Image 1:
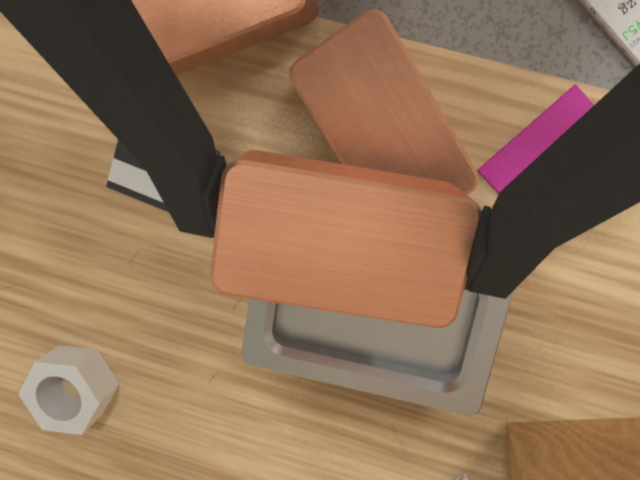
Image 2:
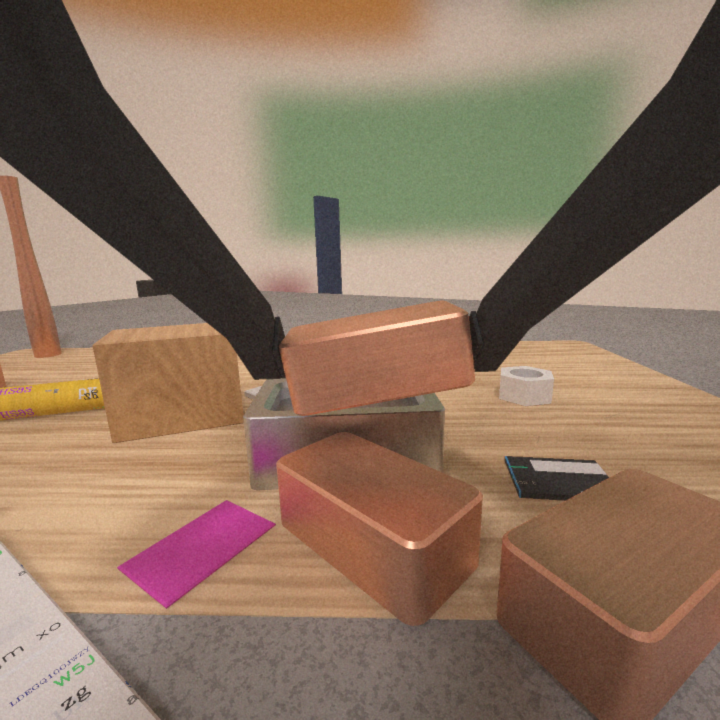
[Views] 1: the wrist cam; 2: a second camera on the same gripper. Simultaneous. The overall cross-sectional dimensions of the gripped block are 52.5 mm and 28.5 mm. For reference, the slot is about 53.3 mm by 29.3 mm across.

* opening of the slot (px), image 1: [371, 318]
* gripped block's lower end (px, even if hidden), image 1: [340, 224]
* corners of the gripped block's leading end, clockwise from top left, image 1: [243, 151], [457, 187], [432, 292], [229, 260]
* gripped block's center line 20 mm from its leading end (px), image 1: [343, 247]
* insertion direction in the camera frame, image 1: [0.15, -0.24, 0.96]
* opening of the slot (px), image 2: [344, 392]
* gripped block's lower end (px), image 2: [381, 386]
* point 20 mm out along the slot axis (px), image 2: [342, 340]
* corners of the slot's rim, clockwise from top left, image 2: [280, 382], [408, 378], [421, 403], [267, 409]
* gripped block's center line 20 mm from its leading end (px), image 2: [370, 323]
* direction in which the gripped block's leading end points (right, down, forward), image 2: [0.17, 0.95, 0.26]
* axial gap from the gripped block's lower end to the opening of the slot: 10.8 mm
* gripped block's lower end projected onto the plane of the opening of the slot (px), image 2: [381, 418]
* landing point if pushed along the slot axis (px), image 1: [345, 215]

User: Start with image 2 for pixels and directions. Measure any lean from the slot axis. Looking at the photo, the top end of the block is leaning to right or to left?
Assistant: left

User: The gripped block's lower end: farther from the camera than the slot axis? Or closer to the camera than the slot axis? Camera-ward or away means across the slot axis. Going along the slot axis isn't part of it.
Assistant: closer

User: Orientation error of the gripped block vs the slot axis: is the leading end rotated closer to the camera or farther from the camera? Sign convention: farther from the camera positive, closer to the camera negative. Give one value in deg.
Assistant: 0

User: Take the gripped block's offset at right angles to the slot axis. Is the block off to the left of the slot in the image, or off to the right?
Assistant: It's off to the right.

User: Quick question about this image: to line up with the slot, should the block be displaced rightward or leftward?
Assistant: It should be displaced leftward.

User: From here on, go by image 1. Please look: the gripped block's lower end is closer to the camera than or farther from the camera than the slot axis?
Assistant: closer

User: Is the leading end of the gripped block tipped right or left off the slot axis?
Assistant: left
